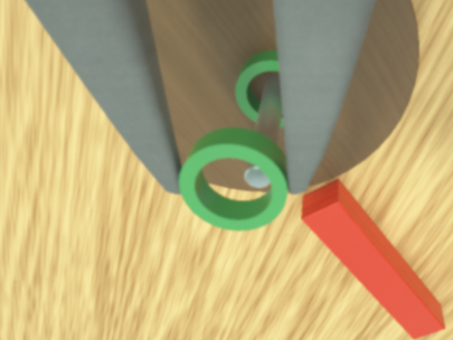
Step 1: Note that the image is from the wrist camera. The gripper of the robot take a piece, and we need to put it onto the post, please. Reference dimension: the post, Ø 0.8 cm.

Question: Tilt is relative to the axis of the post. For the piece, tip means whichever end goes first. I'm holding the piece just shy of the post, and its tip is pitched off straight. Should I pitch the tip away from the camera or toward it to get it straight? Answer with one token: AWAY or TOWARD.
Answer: TOWARD
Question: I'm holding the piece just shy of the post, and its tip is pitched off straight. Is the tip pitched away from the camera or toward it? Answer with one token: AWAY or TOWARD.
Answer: AWAY
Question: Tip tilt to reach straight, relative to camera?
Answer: 4° toward the camera.
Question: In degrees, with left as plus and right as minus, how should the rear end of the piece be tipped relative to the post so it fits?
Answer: -2°
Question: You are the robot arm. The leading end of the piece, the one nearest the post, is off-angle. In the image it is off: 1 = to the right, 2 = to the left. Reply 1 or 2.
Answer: 1
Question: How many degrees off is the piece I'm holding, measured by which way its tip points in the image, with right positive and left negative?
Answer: 2°
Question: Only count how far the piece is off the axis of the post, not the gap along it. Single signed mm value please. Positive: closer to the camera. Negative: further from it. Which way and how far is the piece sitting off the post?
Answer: 6
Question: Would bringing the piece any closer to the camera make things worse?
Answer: Yes
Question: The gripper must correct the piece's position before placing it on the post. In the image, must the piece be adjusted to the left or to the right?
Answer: To the right
